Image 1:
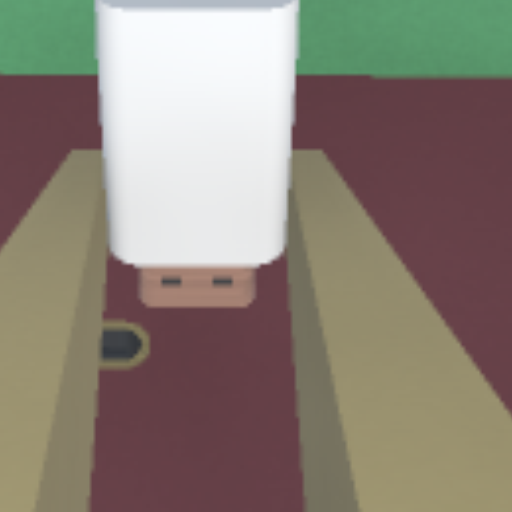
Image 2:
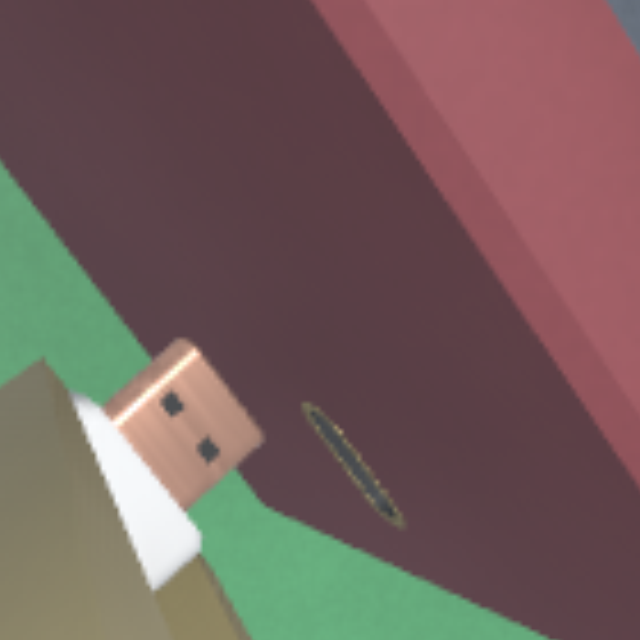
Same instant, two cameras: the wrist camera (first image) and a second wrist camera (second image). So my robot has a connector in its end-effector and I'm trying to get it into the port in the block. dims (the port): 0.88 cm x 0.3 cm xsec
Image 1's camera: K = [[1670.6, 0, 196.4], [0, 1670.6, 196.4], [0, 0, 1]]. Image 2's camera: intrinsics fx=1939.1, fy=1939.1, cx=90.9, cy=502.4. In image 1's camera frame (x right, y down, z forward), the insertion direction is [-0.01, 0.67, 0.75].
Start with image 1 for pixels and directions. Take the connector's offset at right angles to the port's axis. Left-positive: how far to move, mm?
8 mm

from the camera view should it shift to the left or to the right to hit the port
to the left

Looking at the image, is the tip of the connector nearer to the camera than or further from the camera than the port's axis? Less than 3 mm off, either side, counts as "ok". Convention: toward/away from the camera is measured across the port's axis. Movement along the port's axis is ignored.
ok

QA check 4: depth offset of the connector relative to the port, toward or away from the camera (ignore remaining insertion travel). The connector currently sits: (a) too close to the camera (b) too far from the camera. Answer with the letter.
b

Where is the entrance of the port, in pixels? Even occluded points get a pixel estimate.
(82, 345)

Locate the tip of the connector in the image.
(196, 296)

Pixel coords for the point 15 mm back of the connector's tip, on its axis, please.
(196, 156)

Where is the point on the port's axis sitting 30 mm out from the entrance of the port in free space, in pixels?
(60, 45)

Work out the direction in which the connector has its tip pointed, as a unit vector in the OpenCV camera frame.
[0.00, 0.67, 0.75]

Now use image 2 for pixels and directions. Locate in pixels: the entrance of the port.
(353, 465)

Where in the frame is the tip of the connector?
(223, 387)

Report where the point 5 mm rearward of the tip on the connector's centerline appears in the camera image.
(161, 443)

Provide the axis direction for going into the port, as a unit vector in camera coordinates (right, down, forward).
[0.74, -0.66, 0.12]

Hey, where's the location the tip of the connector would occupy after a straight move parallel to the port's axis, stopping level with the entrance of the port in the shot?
(260, 354)

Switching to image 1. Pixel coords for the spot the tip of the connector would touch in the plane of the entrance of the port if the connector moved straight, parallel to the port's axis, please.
(196, 321)
